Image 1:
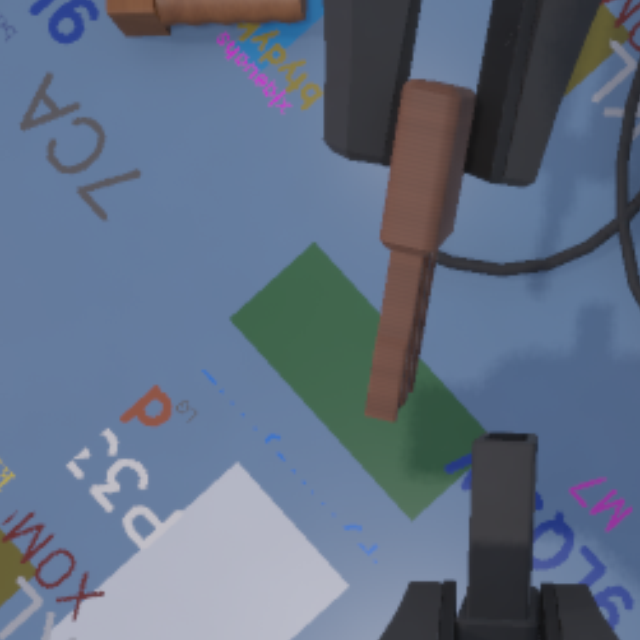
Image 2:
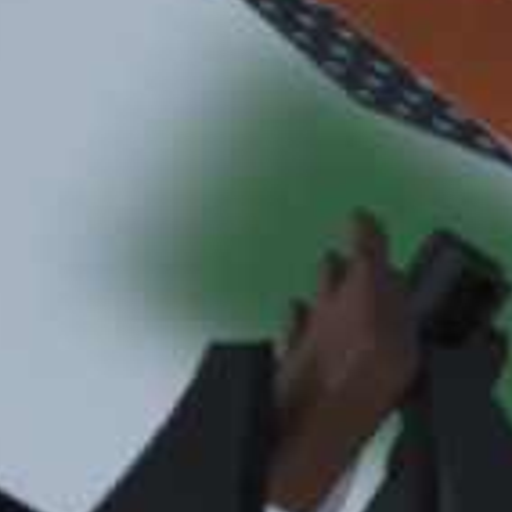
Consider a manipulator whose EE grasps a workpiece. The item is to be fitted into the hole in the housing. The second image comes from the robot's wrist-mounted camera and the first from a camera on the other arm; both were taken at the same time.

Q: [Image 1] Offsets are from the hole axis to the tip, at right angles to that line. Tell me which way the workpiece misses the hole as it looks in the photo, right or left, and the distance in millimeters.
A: Left, 17.2 millimeters

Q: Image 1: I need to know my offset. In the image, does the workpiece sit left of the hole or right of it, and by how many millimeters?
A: Left of it, 17.2 mm

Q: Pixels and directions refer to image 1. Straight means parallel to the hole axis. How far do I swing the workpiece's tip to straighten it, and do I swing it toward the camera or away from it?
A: 16°, toward the camera

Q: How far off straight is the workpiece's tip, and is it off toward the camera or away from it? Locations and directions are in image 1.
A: 16°, away from the camera

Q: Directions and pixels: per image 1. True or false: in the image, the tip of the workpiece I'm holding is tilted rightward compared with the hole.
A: False

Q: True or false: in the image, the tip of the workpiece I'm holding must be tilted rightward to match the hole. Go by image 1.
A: True

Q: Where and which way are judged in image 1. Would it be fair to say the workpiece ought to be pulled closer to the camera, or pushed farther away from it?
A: pulled

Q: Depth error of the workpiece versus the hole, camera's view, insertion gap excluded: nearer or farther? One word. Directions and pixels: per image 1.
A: farther

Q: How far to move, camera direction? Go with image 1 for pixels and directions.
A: 2.3 mm toward the camera.

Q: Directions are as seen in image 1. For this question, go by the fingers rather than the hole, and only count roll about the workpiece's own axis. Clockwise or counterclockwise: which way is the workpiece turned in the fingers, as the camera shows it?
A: clockwise

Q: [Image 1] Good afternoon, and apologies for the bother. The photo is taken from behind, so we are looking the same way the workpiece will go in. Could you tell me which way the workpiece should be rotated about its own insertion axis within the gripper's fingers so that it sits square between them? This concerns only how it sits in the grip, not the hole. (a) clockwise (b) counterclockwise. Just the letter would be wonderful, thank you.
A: b

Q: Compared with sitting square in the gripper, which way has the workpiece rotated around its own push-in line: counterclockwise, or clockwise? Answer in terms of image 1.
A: It has rotated clockwise, by 31 degrees.
